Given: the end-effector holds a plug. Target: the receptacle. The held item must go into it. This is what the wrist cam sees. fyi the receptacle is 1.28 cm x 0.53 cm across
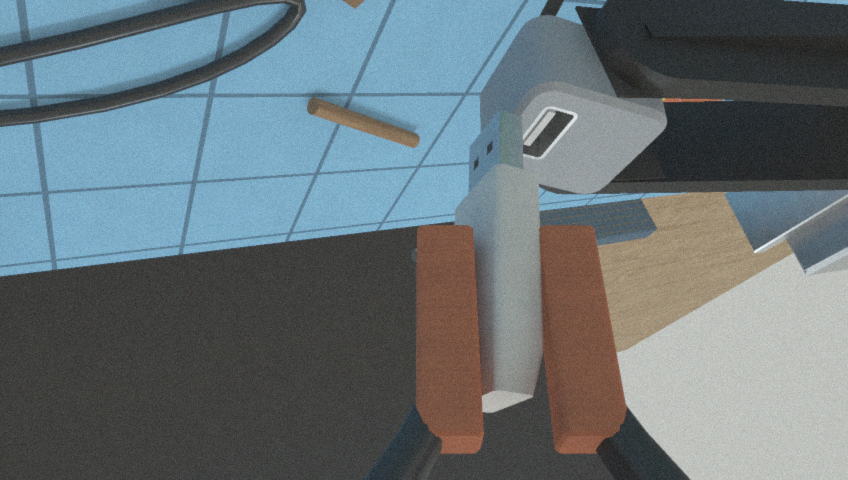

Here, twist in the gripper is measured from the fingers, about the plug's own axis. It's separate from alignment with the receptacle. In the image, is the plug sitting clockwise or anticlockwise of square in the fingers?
clockwise

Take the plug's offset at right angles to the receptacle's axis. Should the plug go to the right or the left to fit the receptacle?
It should go to the right.

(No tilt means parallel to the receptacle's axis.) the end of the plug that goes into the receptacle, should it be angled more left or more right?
left

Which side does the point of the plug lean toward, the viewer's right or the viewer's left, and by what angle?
The viewer's right, 2°

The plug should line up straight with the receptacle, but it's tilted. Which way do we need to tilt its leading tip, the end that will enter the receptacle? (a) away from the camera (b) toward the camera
a

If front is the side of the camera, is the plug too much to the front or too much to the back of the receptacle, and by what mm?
Too much to the front, 4.9 mm.

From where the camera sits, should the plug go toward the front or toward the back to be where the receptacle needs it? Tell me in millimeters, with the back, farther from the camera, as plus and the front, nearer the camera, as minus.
+4.9 mm
